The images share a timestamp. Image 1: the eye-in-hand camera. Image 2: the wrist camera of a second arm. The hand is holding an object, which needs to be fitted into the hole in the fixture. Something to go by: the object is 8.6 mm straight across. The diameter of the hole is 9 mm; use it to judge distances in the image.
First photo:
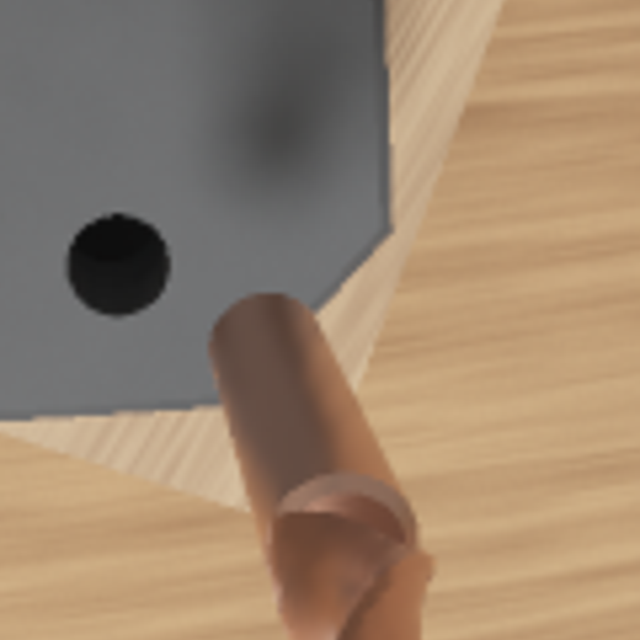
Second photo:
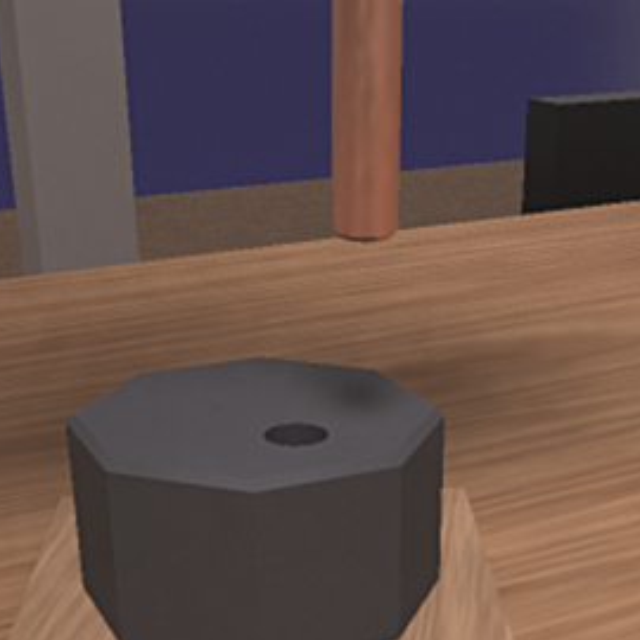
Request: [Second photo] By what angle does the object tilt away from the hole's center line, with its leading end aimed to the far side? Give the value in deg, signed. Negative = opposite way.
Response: 1
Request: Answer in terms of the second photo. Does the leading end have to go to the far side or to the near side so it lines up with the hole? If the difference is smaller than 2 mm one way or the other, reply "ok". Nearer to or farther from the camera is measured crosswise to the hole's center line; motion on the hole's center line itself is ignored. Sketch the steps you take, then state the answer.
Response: Leading end at [365, 236], hole at [296, 434]
Gap along the axis ≈ 26.6 mm
Pushed straight in, it lands at [364, 426]
Its miss has a component of 7.4 px to the far side
Scale that way ≈ 2.5 px/mm
Offset = 7.4 / 2.5 = 3.0 mm
Answer: Near side
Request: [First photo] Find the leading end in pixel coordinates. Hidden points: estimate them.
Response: [266, 346]
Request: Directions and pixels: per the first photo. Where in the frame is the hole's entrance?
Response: [118, 265]
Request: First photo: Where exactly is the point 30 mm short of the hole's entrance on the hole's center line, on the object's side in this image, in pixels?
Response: [132, 350]
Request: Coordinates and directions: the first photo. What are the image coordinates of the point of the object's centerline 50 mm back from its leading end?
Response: [364, 606]
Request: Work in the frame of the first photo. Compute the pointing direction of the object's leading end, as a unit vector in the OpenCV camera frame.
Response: [-0.08, -0.24, 0.97]
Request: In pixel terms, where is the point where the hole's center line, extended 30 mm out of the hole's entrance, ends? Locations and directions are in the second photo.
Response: [291, 214]
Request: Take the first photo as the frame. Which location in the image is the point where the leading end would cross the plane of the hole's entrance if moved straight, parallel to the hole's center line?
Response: [233, 272]
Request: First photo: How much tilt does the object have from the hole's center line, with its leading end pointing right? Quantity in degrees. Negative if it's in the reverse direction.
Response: 0
